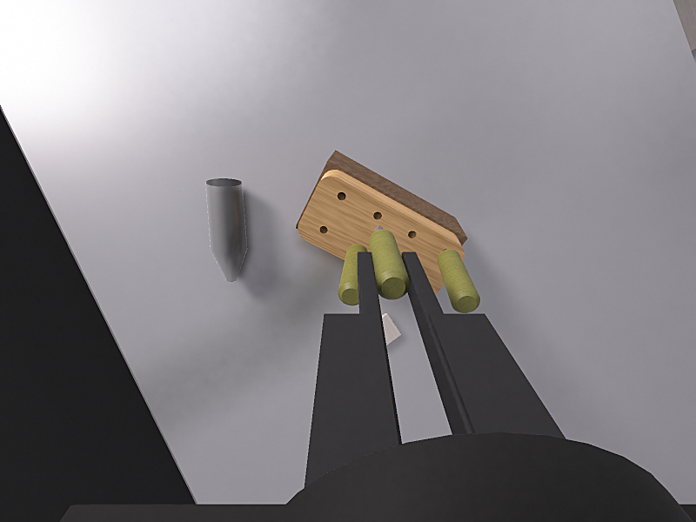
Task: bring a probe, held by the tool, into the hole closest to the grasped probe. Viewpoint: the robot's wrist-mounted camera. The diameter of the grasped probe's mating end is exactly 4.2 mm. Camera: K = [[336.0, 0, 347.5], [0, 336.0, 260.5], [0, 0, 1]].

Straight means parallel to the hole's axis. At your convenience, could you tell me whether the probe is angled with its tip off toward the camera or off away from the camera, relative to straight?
Away
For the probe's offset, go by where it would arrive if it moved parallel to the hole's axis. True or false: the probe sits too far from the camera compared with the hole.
True
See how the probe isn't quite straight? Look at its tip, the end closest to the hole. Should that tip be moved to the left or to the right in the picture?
Right
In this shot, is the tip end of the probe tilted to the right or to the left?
It's tilted to the left.
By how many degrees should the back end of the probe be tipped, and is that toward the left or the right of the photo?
5°, toward the left.
